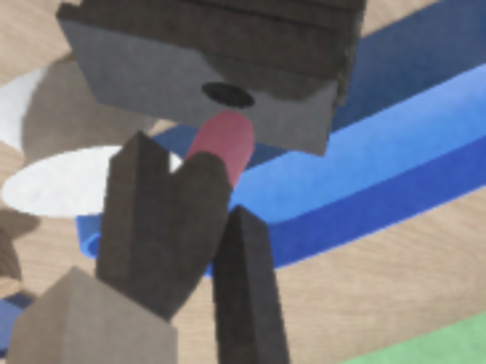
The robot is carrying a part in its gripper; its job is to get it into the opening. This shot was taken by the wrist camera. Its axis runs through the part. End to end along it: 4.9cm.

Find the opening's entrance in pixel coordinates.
[228, 95]

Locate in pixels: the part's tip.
[236, 120]

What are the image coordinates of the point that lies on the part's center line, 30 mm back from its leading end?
[175, 241]

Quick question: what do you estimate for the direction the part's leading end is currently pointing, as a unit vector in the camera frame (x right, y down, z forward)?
[0.40, -0.73, 0.56]

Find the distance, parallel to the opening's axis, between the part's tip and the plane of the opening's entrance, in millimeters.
8.0 mm

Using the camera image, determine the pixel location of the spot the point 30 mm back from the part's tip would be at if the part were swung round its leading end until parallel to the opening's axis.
[196, 252]

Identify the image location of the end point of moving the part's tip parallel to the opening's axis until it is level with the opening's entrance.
[245, 88]

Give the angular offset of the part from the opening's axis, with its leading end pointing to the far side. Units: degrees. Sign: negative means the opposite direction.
4

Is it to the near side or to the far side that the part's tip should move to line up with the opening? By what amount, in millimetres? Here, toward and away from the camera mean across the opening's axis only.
Far side, 6.7 mm

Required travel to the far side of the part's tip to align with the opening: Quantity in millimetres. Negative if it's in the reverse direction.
6.7
